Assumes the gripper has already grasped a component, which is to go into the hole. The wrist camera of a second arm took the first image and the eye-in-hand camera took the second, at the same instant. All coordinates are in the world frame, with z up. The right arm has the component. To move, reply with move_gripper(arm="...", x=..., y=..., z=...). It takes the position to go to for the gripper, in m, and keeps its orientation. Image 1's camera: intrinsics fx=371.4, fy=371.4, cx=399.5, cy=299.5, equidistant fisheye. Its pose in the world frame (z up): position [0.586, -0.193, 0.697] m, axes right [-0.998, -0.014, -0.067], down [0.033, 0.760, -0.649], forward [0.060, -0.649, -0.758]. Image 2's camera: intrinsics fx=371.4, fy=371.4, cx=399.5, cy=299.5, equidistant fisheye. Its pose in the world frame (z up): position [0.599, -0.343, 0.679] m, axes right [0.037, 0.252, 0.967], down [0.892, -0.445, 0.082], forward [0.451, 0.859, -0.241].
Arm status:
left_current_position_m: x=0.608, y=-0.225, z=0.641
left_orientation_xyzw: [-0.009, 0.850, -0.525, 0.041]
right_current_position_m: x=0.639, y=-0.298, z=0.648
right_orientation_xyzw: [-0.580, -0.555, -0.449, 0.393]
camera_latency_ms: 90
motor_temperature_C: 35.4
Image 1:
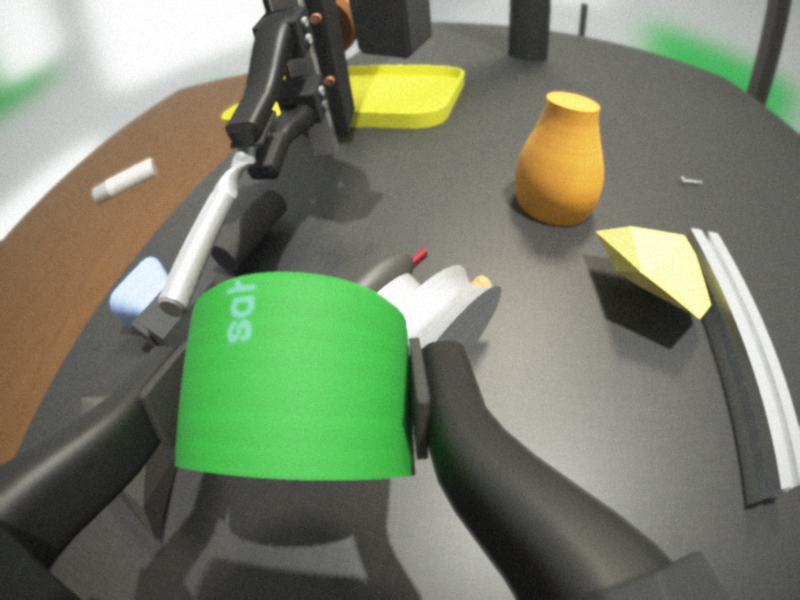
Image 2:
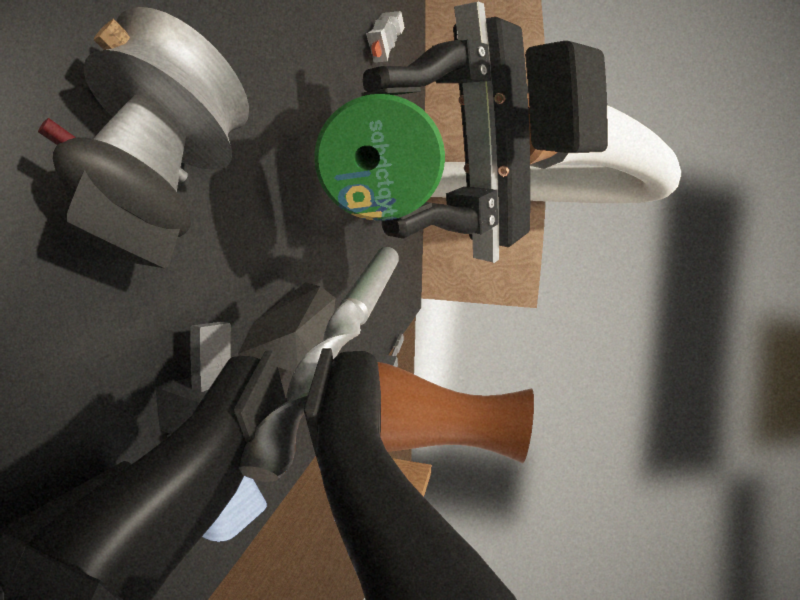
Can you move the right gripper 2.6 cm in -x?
move_gripper(arm="right", x=0.613, y=-0.298, z=0.648)
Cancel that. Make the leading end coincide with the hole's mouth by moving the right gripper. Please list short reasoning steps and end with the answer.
Now at x=0.639, y=-0.298, z=0.648
Move by x=-0.031, y=0.001, z=-0.005
x: 0.639 - 0.031 = 0.608
y: -0.298 + 0.001 = -0.297
z: 0.648 - 0.005 = 0.643
Answer: move_gripper(arm="right", x=0.608, y=-0.297, z=0.643)
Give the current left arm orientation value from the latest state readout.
[-0.009, 0.850, -0.525, 0.041]
